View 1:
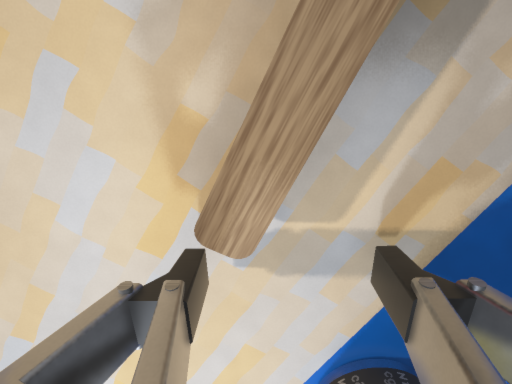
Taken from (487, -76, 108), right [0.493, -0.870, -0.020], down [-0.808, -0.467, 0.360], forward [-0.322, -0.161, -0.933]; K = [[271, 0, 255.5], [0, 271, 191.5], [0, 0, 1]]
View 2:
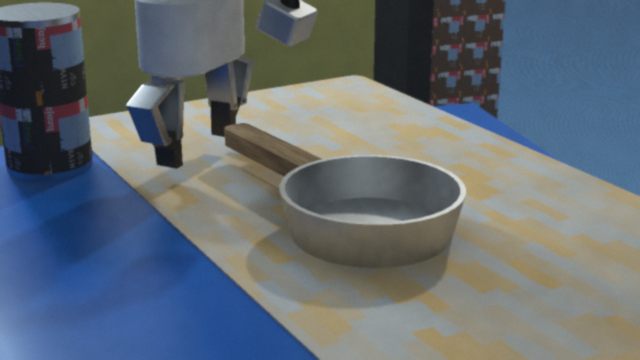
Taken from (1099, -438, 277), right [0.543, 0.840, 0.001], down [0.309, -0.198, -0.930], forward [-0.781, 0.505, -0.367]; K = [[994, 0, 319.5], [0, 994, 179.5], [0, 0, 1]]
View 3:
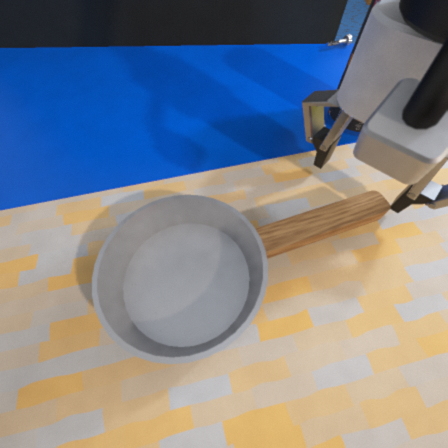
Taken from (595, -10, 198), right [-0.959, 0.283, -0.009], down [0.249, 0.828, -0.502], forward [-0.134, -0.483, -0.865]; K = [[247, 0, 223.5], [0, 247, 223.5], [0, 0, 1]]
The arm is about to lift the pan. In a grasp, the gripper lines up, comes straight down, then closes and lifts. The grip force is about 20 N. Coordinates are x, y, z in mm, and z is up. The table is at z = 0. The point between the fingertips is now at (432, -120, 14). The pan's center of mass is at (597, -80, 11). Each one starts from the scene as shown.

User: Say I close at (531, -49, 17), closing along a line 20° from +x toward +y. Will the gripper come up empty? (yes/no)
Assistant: yes

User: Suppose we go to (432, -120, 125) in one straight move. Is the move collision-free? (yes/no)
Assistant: yes

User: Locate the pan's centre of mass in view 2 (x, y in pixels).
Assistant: (361, 210)

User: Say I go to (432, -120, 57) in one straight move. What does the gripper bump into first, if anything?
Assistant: Nothing

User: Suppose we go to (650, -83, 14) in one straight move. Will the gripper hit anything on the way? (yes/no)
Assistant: yes

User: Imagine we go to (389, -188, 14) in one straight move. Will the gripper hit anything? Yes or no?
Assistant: Yes
